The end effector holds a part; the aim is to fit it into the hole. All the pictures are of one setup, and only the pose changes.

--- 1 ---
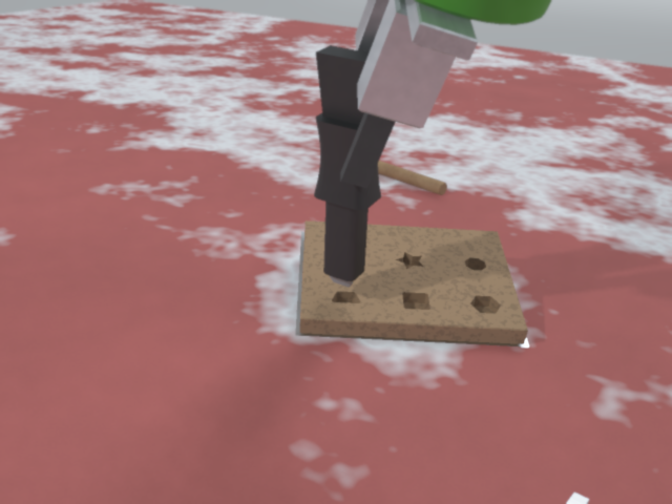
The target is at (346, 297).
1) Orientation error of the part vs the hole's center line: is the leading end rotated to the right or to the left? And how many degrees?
right, 2°

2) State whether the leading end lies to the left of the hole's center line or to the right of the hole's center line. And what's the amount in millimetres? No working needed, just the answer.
left, 1.4 mm

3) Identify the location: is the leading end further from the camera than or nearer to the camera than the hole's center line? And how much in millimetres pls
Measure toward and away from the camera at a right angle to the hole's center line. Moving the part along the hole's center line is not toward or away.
nearer, 0.1 mm

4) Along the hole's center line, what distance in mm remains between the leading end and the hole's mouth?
7.1 mm

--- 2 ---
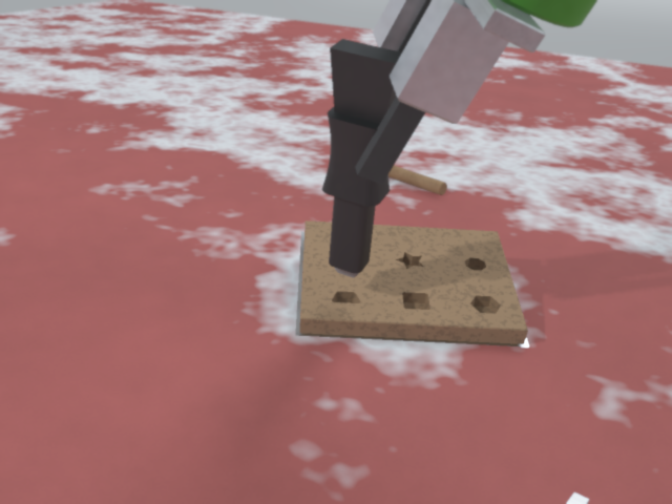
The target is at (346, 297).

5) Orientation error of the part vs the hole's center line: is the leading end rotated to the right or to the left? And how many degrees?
0°

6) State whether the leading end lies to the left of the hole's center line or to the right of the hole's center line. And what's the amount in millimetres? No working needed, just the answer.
left, 0.2 mm

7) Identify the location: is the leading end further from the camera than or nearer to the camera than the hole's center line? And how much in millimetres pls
further, 1.7 mm

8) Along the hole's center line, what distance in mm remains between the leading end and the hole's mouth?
10.5 mm

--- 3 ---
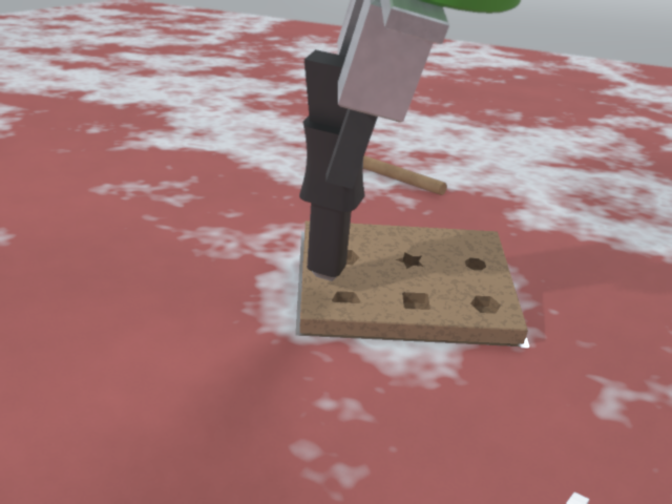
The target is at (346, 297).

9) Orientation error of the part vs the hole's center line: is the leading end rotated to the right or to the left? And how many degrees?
0°

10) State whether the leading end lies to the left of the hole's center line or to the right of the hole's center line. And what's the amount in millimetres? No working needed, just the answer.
left, 8.4 mm

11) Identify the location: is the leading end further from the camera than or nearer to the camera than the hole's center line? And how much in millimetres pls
further, 5.7 mm

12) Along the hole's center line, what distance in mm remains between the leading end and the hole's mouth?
4.8 mm
